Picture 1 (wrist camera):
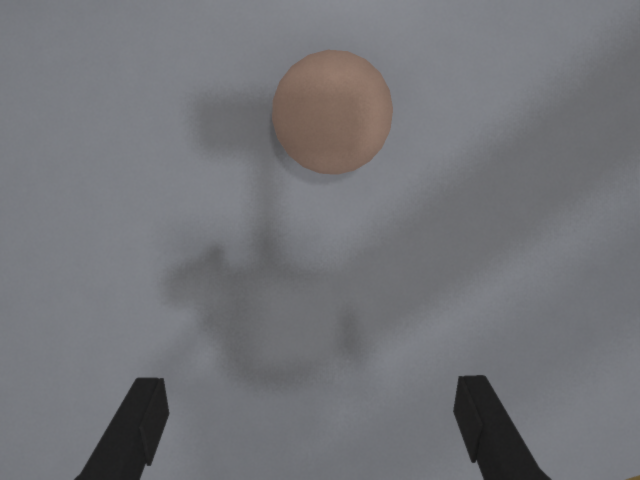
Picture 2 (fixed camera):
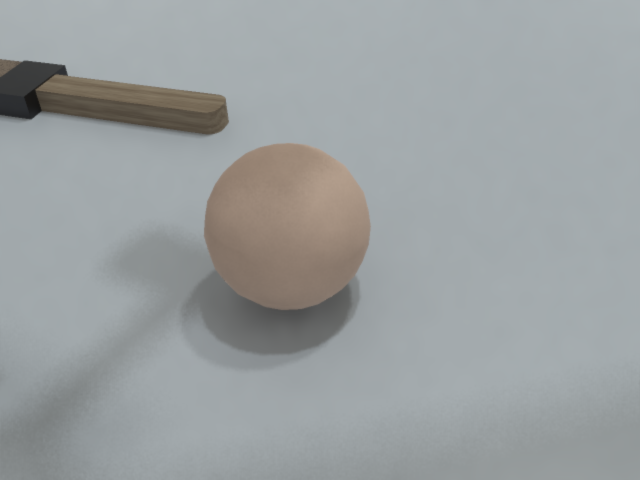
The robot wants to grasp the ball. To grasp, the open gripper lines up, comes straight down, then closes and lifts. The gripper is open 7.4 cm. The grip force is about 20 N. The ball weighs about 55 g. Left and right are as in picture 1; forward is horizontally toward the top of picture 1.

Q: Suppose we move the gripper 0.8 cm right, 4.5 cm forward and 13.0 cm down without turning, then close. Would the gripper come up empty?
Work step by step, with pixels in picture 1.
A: Open fingertips: [247, 118] and [408, 119]
Their height above the table: 3.2 cm
Way in: clear.
The fingers overlap it by 2.4 cm from their tips.
Width at the pads: 5.4 cm
Once gripped, the pads press on it about 10° from head-on.
Weight: about 55 g
Center of mass: [332, 113], 0.2 cm horizontally from the middle of where it's gripped
The pads can hold that.
Answer: No
